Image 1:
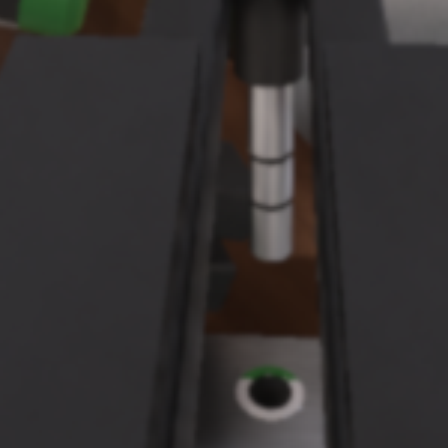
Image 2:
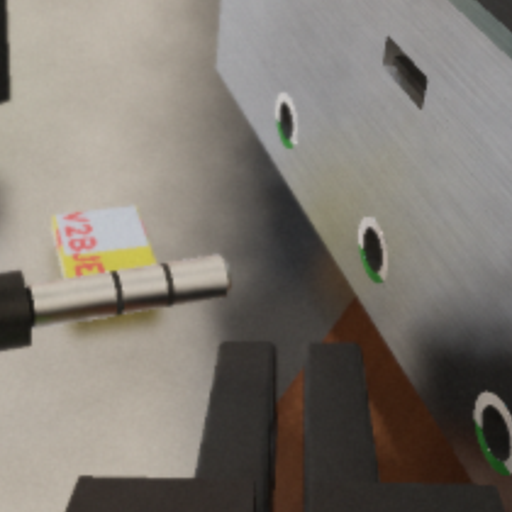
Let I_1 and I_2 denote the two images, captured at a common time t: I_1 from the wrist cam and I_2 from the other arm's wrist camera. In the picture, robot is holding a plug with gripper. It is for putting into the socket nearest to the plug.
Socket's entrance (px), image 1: [270, 392]
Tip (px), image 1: [270, 251]
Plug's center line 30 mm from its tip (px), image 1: [269, 68]
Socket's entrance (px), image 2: [373, 249]
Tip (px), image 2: [226, 275]
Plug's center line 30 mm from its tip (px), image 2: [25, 307]
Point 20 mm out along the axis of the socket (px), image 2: [250, 269]
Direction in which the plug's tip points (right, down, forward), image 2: [0.95, -0.11, 0.28]
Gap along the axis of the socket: 23.6 mm
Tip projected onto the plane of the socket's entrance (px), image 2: [371, 251]
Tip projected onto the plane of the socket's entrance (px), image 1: [272, 388]
